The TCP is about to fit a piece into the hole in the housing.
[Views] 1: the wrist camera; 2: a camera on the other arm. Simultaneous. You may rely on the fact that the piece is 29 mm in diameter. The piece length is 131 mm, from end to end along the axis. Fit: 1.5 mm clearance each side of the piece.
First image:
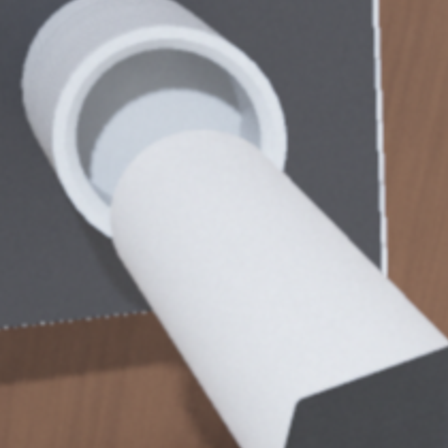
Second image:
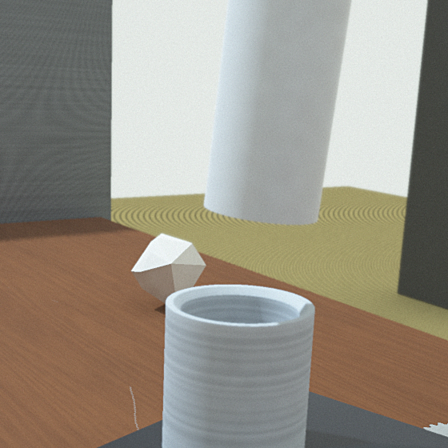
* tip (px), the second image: [260, 212]
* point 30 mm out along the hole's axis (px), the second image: [246, 191]
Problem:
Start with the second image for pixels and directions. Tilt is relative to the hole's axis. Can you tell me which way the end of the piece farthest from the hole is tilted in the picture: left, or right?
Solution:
Right
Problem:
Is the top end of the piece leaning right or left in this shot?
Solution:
Right.
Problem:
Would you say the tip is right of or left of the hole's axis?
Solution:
right
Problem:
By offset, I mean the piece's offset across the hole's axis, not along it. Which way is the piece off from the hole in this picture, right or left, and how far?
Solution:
Right, 4 mm
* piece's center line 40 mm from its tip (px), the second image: [283, 48]
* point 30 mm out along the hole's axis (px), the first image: [211, 188]
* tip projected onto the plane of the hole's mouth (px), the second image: [255, 309]
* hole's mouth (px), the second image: [240, 303]
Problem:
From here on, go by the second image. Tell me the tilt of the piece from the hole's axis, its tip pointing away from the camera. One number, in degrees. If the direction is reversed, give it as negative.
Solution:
0
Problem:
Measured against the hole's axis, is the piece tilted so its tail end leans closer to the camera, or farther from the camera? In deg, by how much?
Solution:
0 degrees
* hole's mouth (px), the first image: [173, 143]
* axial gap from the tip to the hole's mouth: 26 mm
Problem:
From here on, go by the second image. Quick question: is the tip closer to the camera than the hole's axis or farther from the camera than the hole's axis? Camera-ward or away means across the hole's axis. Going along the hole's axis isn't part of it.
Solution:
closer
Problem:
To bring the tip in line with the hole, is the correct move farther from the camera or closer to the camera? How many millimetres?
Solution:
farther, 4 mm
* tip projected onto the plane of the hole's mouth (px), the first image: [170, 177]
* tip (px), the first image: [201, 217]
